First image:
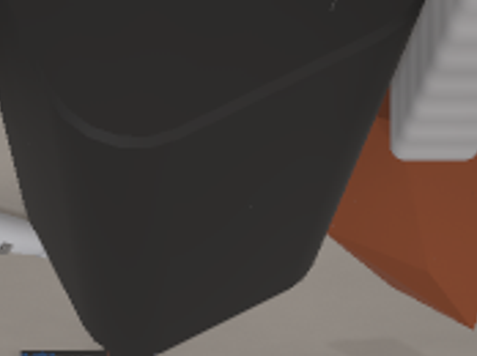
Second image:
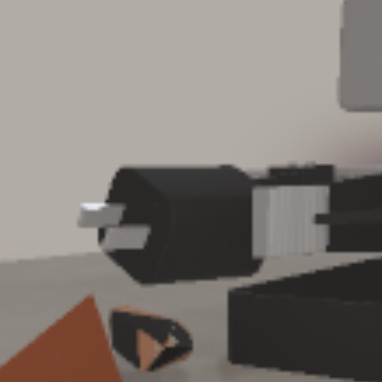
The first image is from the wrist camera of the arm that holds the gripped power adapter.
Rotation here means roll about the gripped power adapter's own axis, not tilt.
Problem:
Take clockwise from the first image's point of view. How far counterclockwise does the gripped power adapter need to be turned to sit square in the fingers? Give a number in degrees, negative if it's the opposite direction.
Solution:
-27.1
